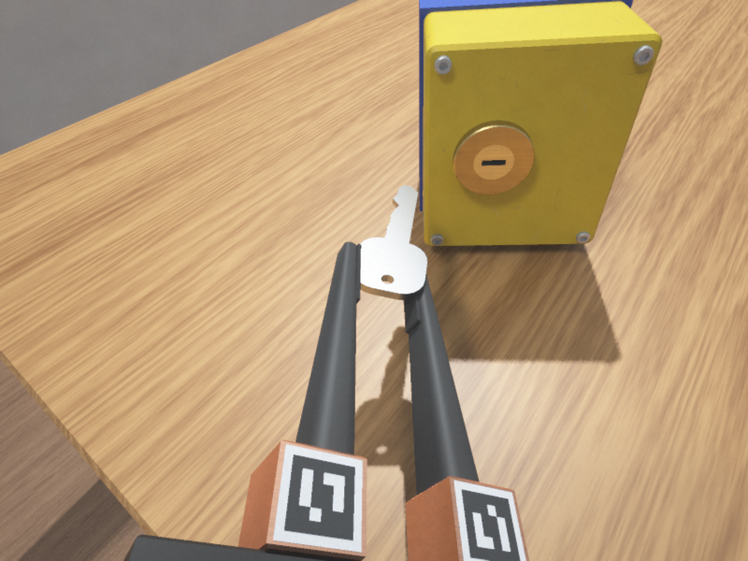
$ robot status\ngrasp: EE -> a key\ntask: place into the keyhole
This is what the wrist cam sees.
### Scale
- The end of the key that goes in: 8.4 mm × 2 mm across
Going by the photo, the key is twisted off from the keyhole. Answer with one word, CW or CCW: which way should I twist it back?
CCW

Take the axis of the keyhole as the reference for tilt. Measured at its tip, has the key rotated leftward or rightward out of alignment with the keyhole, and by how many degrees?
Rightward, 7°

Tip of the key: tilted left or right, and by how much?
Right by 7°

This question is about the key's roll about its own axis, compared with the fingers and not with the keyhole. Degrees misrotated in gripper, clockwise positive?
-21°

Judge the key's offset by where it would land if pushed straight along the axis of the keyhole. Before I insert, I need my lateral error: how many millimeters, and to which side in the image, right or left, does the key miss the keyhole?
31.7 mm, left

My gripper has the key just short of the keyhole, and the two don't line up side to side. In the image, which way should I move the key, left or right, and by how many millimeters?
Right, 31.7 mm

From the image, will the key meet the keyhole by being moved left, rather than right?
No
